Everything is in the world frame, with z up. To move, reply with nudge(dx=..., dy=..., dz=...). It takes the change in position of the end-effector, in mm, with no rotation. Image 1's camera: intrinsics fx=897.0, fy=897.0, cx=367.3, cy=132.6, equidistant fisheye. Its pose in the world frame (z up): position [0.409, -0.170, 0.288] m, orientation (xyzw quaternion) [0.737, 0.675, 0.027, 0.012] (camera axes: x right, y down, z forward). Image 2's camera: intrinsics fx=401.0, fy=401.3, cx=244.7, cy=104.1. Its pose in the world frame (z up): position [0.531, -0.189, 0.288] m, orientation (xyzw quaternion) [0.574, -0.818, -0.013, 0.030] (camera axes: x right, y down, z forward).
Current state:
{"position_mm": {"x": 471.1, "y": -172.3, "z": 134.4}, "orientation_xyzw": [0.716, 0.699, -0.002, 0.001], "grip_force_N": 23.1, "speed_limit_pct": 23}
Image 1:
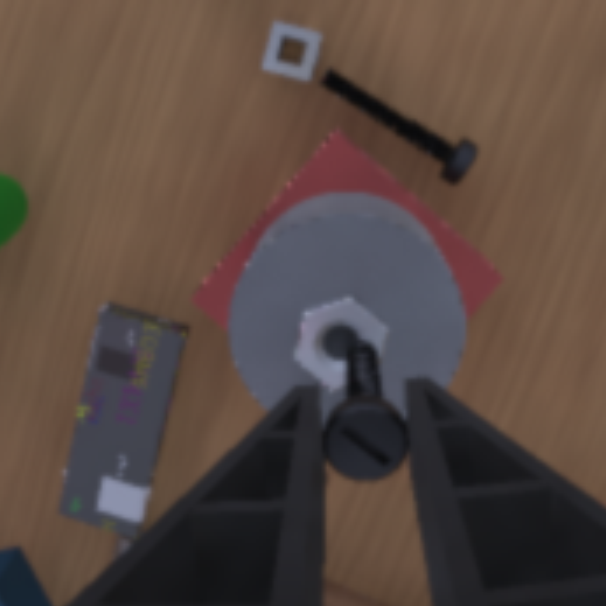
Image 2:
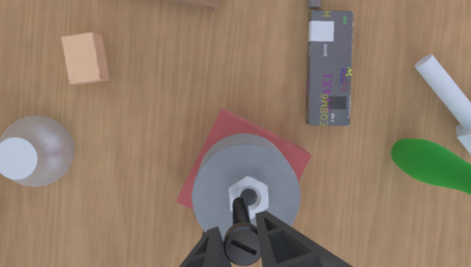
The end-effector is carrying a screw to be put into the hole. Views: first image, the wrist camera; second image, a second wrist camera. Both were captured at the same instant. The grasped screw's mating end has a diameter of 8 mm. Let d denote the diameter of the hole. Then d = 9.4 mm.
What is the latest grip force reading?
23.1 N
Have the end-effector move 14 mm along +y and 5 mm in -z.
nudge(dx=0.0, dy=14.0, dz=-5.0)
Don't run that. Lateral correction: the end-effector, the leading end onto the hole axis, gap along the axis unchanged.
nudge(dx=-0.9, dy=-4.8, dz=0.0)
